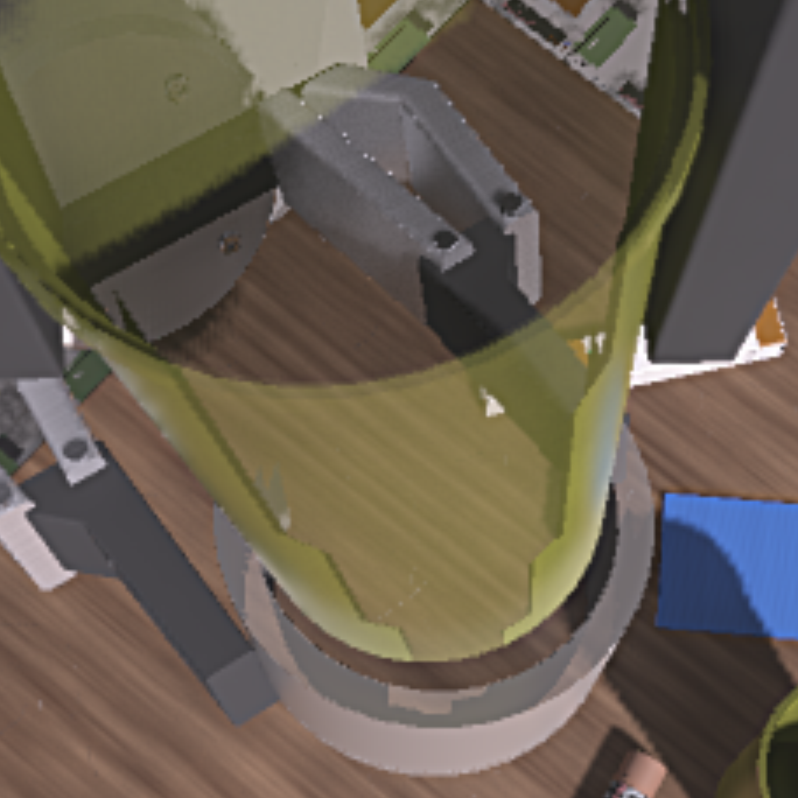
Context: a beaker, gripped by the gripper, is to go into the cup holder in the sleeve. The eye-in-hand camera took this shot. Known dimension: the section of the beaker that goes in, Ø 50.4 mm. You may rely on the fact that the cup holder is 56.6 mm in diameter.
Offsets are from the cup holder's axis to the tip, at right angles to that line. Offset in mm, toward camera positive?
2.2 mm
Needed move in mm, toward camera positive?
-2.2 mm
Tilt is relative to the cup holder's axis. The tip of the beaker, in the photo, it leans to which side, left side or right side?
right
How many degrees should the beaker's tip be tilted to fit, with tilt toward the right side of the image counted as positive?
-6.9°
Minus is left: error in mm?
-1.3 mm
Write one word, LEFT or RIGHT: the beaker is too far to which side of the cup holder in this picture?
LEFT
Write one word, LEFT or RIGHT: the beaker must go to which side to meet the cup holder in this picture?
RIGHT
